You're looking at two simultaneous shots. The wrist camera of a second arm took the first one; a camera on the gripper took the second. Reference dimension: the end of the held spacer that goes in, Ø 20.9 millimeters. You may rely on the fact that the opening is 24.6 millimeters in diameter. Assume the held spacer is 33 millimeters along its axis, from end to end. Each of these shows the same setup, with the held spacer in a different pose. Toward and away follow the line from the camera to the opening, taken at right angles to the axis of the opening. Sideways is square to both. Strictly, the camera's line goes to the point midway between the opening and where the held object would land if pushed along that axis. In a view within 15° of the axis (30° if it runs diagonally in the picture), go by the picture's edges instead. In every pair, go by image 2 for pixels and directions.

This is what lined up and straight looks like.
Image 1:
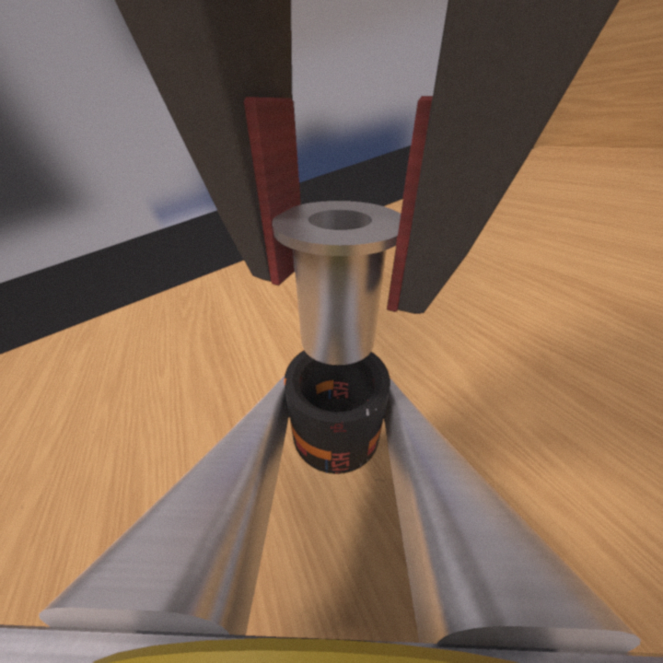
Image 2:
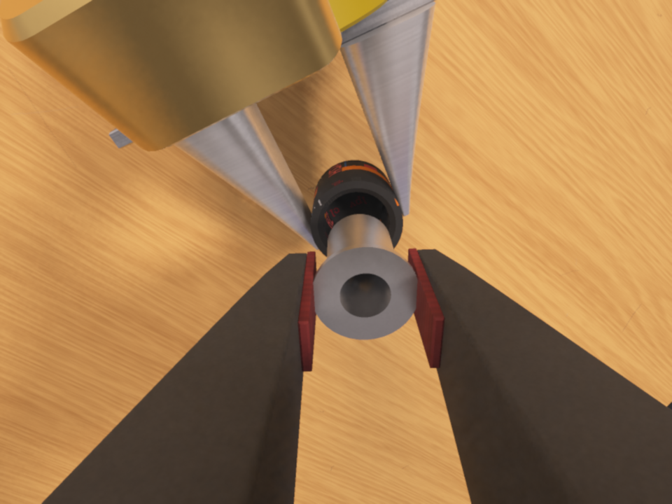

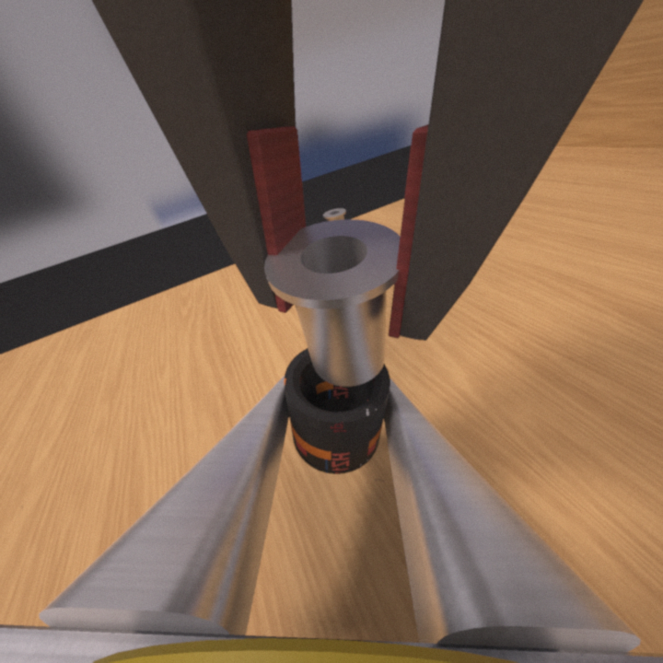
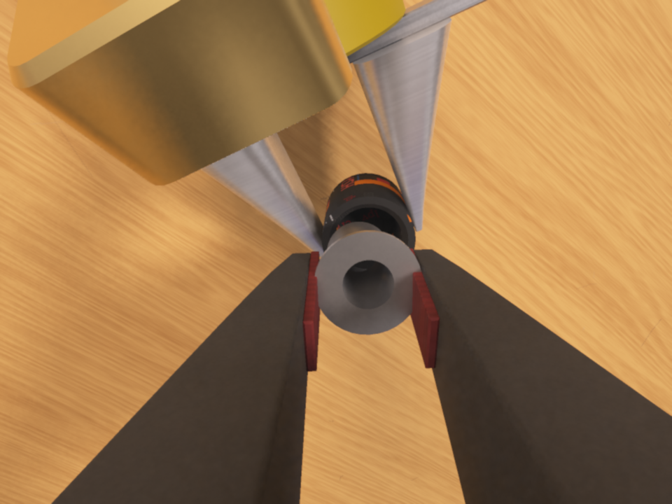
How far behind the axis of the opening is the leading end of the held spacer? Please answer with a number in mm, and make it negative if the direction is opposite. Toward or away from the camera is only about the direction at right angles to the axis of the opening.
-1.6

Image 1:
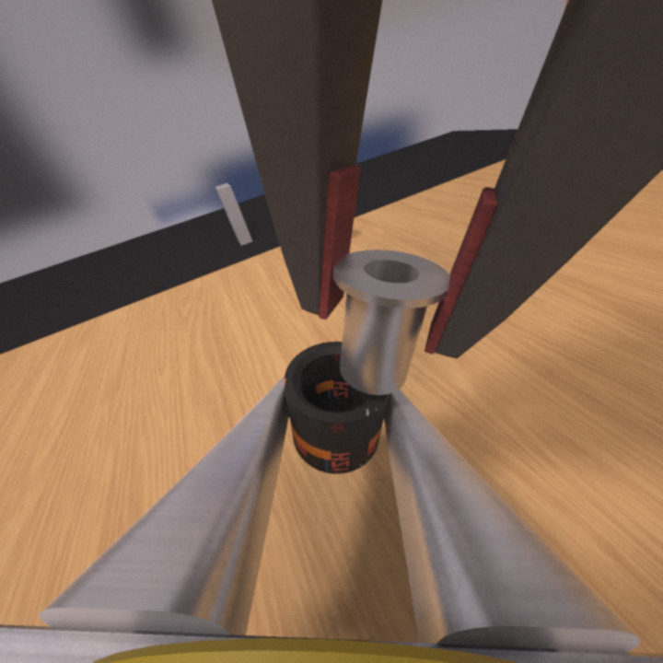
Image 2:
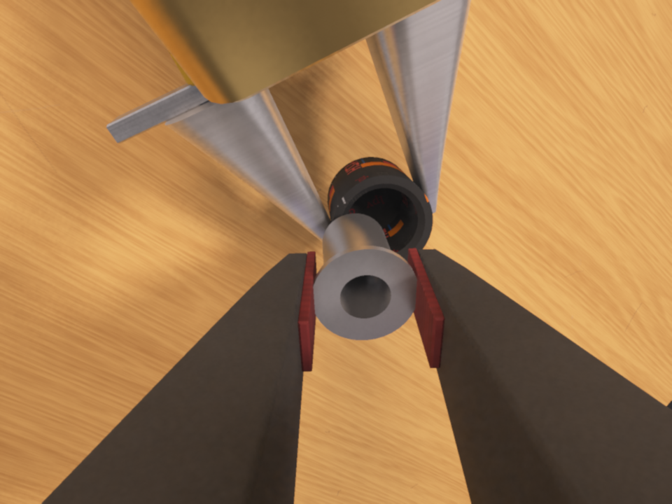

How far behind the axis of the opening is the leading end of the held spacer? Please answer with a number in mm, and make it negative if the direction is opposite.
0.4
